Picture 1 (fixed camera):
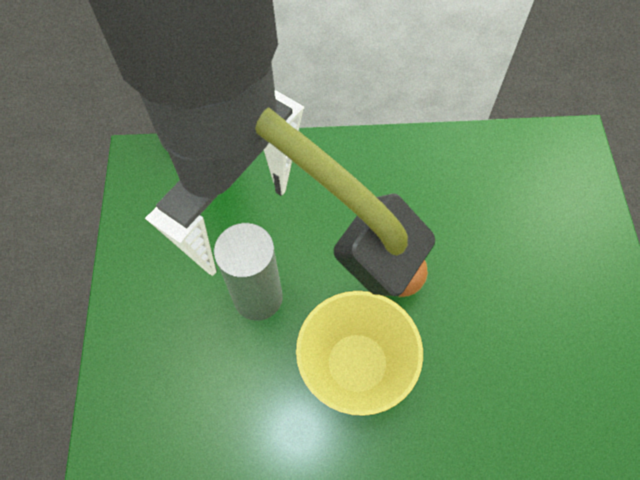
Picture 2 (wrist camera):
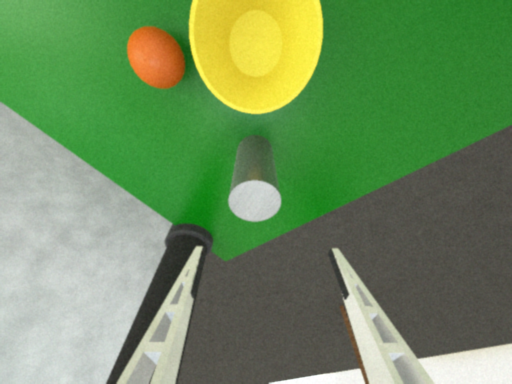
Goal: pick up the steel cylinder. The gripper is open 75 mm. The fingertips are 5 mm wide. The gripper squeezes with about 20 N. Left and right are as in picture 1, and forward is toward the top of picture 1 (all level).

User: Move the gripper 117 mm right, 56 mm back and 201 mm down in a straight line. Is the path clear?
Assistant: No
